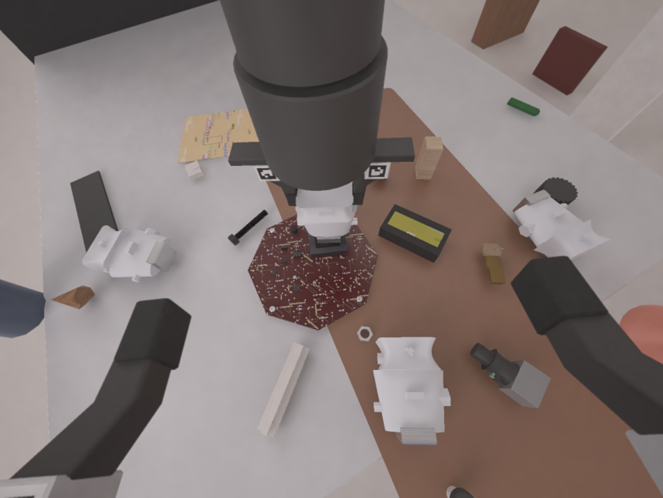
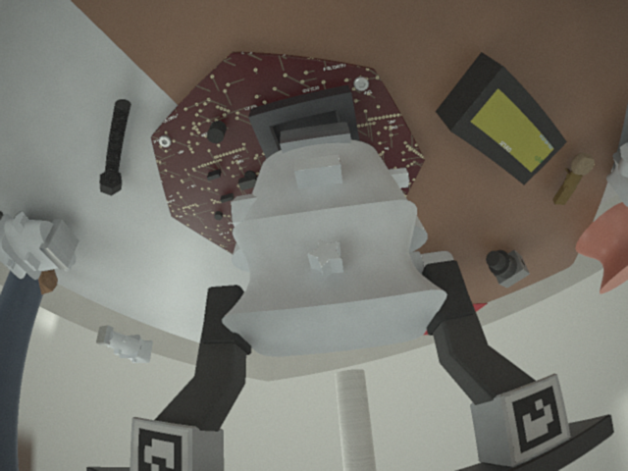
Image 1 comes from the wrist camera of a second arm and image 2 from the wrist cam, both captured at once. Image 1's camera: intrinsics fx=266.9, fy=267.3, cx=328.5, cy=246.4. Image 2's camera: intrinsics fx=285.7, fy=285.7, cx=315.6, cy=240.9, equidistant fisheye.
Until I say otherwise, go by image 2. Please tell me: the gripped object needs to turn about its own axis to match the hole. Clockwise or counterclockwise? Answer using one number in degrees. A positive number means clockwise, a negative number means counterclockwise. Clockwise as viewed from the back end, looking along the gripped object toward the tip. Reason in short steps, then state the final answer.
Across its tip, its midline runs from (288, 155) to (346, 147)
Matched to the hole, that would run from (289, 157) to (346, 144)
So it's rolled about 5° clockwise
So: -5
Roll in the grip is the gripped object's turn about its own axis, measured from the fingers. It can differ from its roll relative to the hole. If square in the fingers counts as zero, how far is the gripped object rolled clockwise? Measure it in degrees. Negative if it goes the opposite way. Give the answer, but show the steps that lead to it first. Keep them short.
Across its tip, its midline runs from (288, 155) to (346, 147)
Square in the fingers, that would run from (288, 154) to (346, 147)
So it's rolled about 2° counterclockwise
So: -2
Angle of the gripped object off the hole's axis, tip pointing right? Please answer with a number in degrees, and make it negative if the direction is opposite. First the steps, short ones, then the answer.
Tip at (317, 150)
50 mm back along its center line: (329, 253)
If it were straight, that would be at (329, 253)
The difference has a component of 0.0 px left
At about 3.55 px/mm, that's 0.0 / 3.55 = 0.0 mm
Its back end leans asin(0.0 / 50) = 0° that way
So: 0
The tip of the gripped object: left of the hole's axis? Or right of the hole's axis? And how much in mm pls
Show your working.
Tip at (317, 150), hole at (311, 145)
Gap along the axis ≈ 5.3 mm
Pushed straight in, it lands at (316, 143)
Its miss has a component of 5.9 px right
Scale that way ≈ 2.41 px/mm
Offset = 5.9 / 2.41 = 2.4 mm
So: right, 2.4 mm
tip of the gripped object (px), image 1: (329, 233)
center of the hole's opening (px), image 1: (327, 236)
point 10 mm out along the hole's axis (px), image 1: (326, 231)
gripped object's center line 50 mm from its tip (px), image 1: (326, 206)
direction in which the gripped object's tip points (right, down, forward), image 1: [0.05, 0.45, 0.89]
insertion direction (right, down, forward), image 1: [0.05, 0.45, 0.89]
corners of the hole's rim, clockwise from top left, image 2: (272, 127), (335, 112), (346, 162), (290, 174)
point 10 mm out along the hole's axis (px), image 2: (312, 159)
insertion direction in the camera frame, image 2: [-0.06, -0.79, 0.60]
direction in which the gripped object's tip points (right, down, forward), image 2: [-0.06, -0.79, 0.60]
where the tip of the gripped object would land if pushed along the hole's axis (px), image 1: (329, 235)
